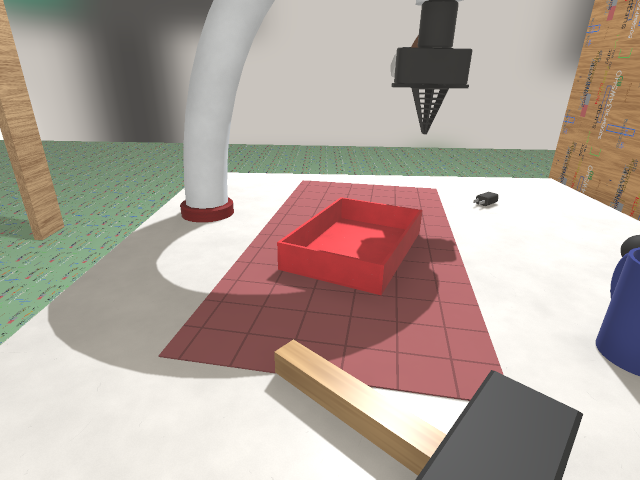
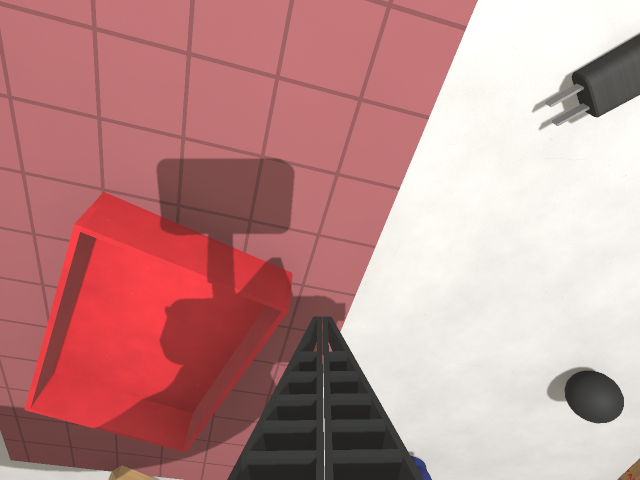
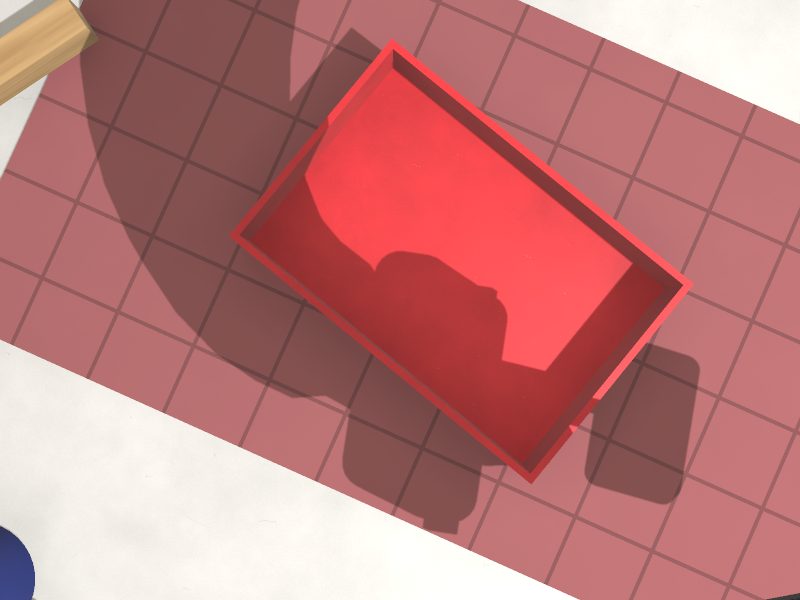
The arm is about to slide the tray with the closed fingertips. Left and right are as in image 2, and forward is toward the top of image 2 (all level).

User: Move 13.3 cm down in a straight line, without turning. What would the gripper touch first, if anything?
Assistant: Nothing
